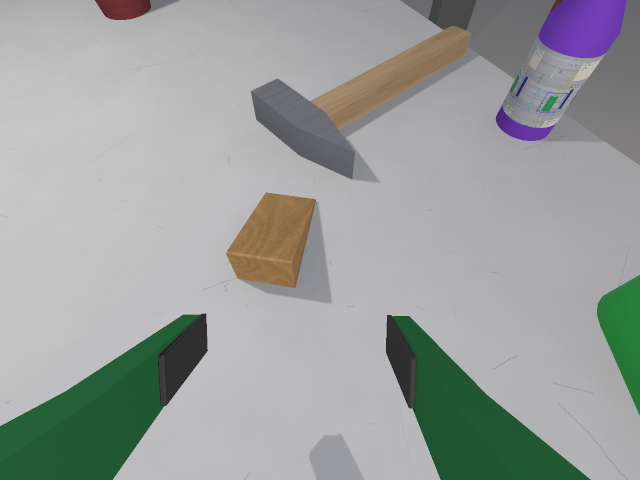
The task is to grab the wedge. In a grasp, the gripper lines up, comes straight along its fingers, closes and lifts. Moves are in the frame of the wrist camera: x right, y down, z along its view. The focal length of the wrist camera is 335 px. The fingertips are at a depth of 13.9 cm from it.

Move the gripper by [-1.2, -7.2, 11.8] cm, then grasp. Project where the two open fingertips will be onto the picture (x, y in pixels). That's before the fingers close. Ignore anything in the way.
[244, 195] and [340, 195]

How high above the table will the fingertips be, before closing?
1.6 cm

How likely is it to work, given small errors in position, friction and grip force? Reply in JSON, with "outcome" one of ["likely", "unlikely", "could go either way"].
{"outcome": "unlikely"}

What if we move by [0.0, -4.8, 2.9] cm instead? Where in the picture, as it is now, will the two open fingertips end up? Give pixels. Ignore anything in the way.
[226, 220] and [374, 221]

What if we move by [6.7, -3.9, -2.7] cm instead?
[382, 237] and [605, 238]
